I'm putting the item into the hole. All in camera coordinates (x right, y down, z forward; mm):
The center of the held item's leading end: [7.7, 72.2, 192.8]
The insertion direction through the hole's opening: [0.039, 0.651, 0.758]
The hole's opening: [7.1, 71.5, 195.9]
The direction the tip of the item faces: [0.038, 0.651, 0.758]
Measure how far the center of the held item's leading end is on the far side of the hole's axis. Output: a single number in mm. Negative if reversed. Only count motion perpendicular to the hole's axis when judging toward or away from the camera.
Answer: -2.6

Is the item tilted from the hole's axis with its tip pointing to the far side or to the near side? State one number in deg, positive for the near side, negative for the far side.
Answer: 0

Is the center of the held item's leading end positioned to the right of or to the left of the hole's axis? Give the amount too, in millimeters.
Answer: right, 0.6 mm
